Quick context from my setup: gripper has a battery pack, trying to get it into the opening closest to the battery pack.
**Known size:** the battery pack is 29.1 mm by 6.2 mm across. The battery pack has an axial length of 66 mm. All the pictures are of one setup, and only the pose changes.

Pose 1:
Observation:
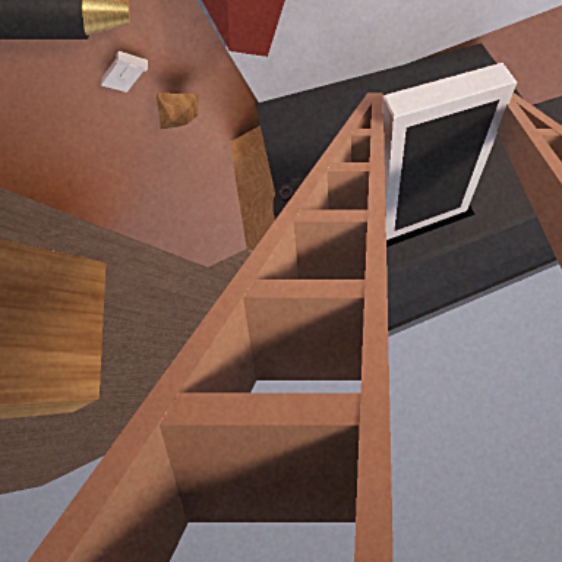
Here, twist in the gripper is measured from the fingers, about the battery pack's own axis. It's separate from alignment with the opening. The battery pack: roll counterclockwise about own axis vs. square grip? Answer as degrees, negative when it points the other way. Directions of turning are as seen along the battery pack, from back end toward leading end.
20

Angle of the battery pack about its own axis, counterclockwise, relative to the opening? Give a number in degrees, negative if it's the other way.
0

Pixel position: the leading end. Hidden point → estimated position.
[422, 216]

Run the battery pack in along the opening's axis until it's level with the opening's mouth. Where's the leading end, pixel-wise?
[422, 217]

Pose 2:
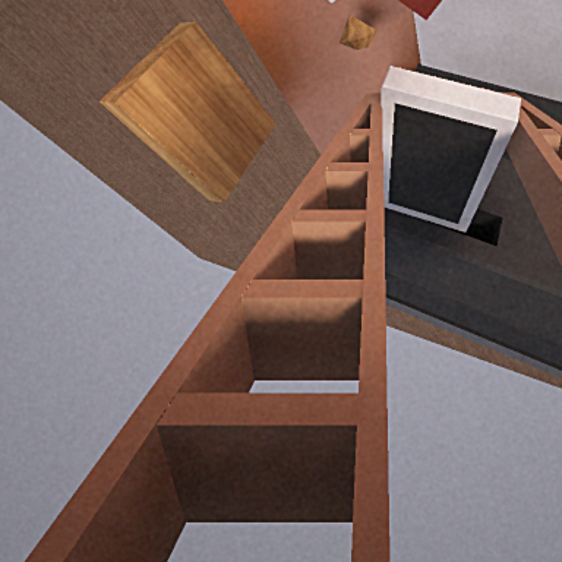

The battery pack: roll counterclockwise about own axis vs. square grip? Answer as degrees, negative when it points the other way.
-18

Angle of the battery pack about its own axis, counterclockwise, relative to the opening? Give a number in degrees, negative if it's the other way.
4

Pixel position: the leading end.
[423, 210]

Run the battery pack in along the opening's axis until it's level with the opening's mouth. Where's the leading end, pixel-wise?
[423, 211]

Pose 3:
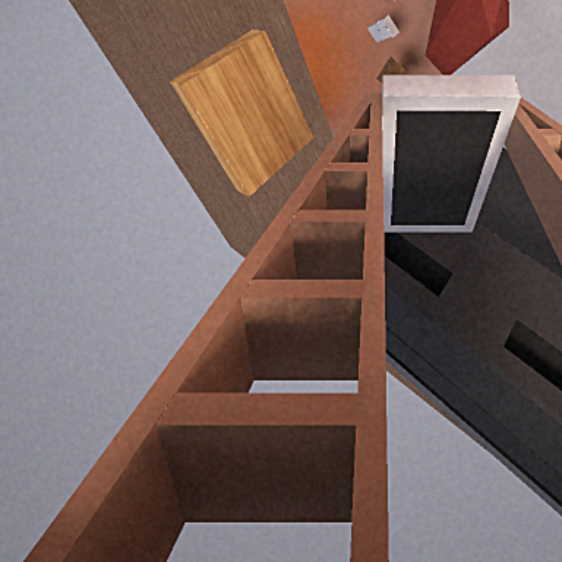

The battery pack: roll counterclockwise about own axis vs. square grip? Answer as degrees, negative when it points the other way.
0

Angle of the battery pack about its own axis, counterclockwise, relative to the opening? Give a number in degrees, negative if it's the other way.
37

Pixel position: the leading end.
[425, 222]

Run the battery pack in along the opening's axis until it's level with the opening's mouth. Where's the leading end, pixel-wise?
[418, 257]

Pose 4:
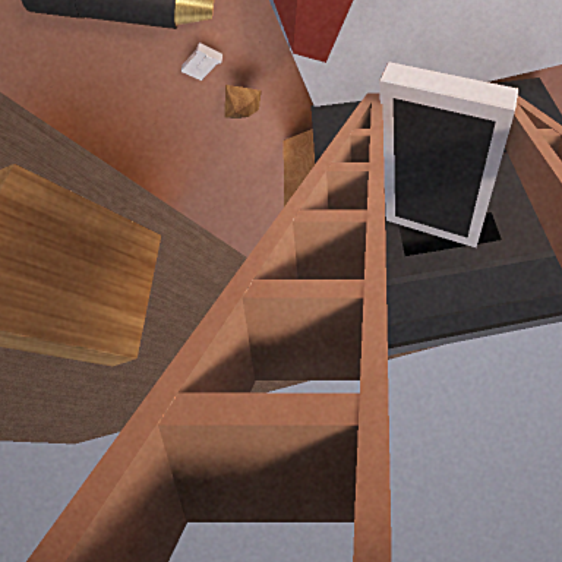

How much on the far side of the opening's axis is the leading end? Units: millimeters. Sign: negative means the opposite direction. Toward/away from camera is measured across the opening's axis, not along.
-3

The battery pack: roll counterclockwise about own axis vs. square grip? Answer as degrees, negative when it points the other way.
-19

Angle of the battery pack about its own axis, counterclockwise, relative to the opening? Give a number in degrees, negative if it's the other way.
-28

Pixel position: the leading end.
[432, 225]

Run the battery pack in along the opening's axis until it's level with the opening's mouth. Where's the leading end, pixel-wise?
[430, 235]

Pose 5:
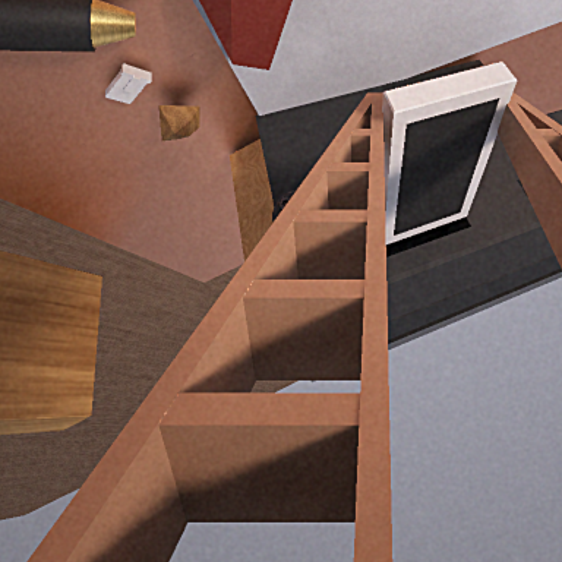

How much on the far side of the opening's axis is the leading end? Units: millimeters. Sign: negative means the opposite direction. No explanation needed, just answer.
0

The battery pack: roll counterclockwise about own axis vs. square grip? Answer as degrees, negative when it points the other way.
20

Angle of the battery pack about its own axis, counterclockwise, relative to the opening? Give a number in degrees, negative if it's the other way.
0

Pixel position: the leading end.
[422, 222]

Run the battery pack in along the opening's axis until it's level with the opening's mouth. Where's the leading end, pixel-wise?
[420, 229]

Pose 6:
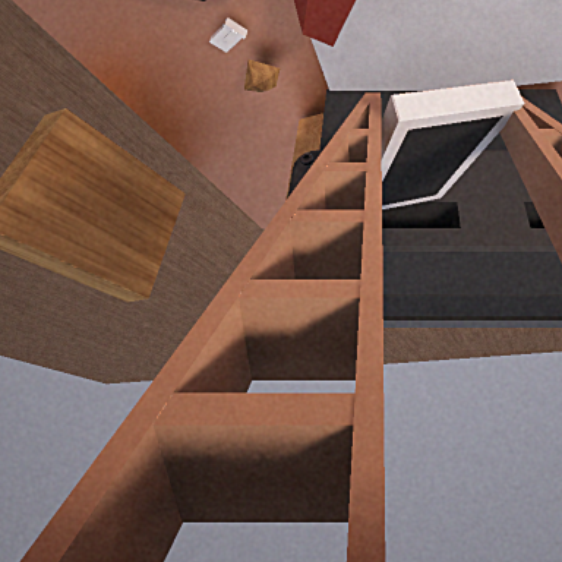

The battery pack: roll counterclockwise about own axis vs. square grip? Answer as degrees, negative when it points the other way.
14

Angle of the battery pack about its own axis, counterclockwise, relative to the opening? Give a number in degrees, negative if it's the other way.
15

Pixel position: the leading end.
[397, 197]

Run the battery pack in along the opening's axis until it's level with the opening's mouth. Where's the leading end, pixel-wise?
[396, 213]

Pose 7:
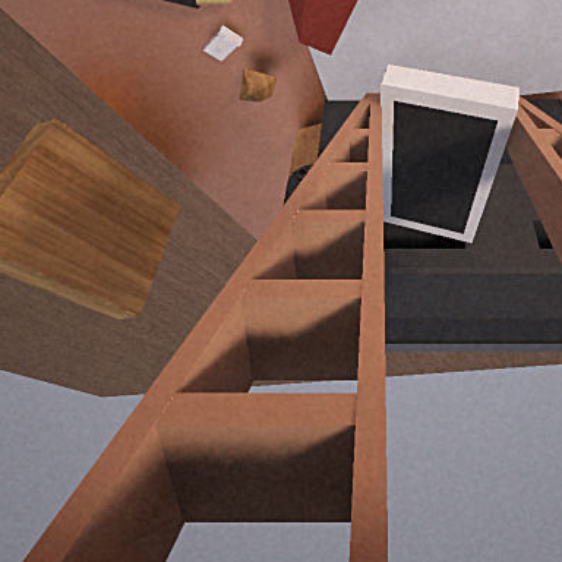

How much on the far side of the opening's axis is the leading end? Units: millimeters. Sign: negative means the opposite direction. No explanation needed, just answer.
1

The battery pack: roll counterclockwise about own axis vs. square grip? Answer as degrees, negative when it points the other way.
-15

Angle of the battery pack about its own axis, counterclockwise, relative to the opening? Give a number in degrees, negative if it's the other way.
-15

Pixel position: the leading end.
[427, 223]

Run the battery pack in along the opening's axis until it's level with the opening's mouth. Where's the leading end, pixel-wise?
[425, 233]

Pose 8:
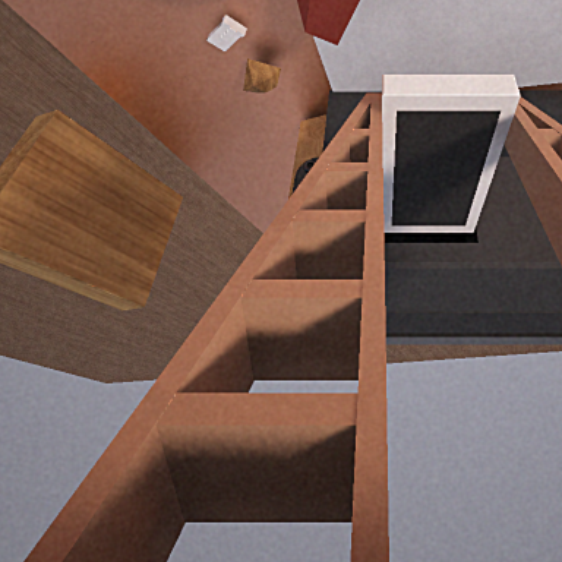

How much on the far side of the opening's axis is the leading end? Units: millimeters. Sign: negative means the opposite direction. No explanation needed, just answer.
0

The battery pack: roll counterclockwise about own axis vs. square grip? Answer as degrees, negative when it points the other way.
0

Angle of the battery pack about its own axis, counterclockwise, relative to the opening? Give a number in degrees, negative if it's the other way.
0

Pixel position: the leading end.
[426, 224]

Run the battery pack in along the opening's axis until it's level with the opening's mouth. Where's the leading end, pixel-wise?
[425, 228]
